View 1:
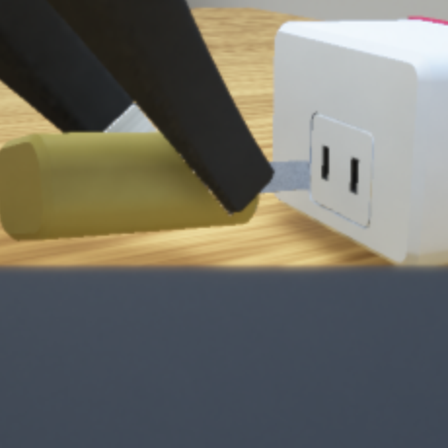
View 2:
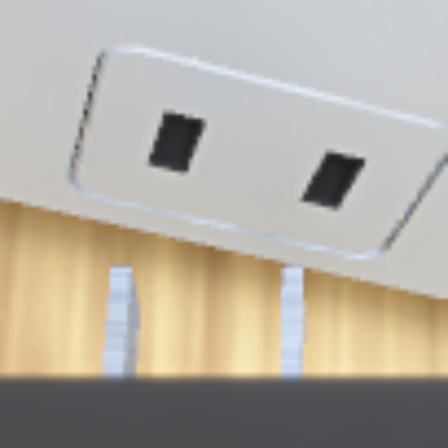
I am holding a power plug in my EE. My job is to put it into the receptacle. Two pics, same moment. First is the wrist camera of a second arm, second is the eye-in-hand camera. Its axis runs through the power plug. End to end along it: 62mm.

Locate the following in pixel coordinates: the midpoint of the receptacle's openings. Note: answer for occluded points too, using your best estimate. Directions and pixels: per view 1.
[339, 169]

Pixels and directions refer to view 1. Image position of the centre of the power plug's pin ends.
[293, 176]

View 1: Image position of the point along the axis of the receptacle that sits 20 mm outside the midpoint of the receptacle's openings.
[260, 177]

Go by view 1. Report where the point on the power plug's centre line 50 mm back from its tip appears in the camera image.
[78, 186]

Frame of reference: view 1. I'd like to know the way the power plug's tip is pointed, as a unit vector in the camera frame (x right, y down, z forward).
[0.80, -0.09, 0.59]

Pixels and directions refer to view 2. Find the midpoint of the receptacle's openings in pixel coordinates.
[255, 162]

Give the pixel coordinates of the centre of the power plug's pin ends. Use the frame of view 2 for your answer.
[210, 285]

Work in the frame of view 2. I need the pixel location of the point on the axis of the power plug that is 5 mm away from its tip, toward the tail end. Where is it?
[207, 343]

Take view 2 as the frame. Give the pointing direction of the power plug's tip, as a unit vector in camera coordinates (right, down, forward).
[0.00, -0.89, 0.46]

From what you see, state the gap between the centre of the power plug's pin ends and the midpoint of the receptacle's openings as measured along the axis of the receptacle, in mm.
11 mm

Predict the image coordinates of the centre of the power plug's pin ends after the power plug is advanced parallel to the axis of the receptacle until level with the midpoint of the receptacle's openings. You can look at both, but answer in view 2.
[228, 164]

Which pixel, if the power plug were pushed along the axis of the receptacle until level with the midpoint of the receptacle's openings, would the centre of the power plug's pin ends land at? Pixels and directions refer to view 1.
[335, 172]

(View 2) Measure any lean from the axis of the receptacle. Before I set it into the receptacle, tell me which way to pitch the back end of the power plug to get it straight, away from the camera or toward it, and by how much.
Away from the camera by 4°

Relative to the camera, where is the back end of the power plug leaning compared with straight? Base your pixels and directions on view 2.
Toward the camera

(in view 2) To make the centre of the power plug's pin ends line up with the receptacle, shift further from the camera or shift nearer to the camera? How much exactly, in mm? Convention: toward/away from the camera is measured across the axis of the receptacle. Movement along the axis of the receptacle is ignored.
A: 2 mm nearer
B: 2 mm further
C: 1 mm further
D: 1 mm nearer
D

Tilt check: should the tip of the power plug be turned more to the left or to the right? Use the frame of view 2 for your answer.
right

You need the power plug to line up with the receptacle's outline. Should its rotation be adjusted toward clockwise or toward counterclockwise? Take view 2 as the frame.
It should be adjusted toward clockwise.
